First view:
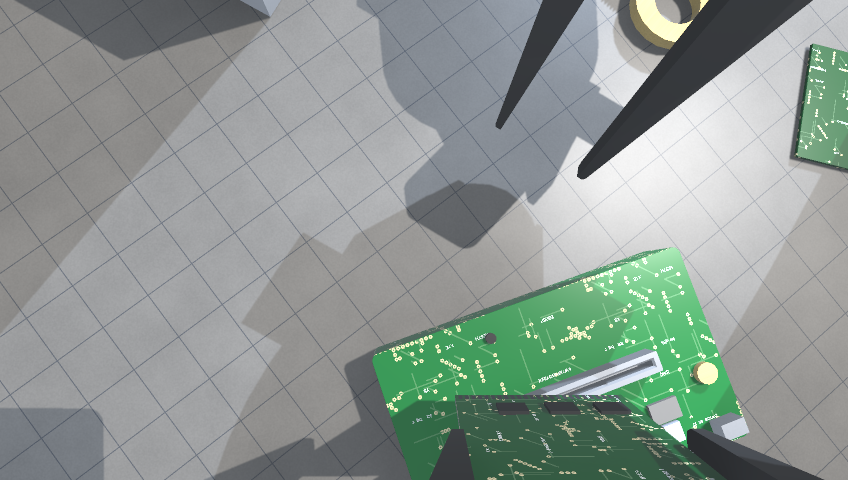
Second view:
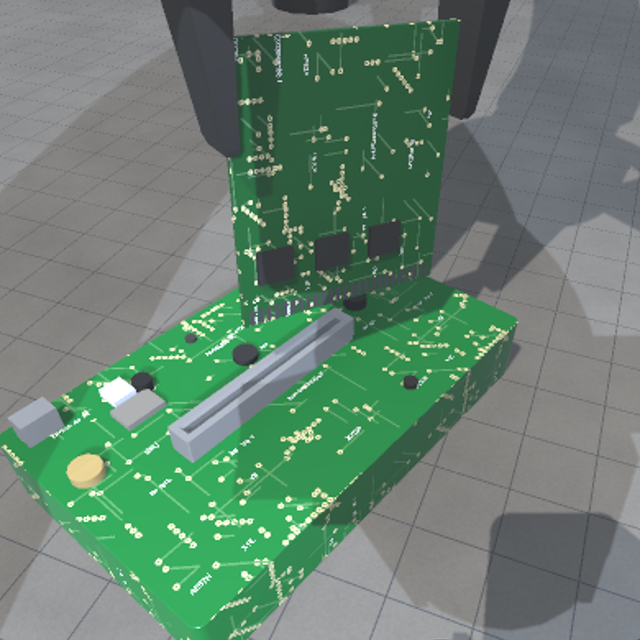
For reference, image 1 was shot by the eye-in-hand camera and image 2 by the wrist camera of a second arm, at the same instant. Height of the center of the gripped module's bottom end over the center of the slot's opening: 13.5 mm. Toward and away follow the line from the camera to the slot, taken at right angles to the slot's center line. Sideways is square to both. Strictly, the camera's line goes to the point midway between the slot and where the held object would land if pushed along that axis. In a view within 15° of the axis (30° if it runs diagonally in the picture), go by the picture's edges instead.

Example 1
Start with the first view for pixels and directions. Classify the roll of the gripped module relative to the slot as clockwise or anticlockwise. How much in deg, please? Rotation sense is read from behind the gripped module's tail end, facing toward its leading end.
Clockwise, 19°
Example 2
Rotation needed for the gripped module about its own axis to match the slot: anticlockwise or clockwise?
Anticlockwise
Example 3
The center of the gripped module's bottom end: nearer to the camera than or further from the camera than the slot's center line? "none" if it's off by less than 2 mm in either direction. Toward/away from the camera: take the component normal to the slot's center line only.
Nearer
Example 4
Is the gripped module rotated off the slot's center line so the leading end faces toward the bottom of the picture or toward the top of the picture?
Up
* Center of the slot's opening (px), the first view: [585, 389]
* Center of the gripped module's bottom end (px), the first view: [537, 397]
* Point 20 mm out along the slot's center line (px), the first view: [611, 403]
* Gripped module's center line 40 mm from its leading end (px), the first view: [576, 453]
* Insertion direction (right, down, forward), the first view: [-0.06, 0.10, 0.99]
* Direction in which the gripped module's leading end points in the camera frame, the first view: [0.01, 0.00, 1.00]
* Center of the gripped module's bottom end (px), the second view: [342, 298]
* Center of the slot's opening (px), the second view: [268, 367]
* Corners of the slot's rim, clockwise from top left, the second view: [183, 426], [334, 316], [340, 319], [189, 430]
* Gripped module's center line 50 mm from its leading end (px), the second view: [347, 70]
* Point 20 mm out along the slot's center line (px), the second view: [261, 302]
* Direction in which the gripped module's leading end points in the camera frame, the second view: [-0.02, 0.78, 0.62]
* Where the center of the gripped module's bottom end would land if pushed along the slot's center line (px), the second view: [342, 341]
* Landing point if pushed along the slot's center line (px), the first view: [525, 388]
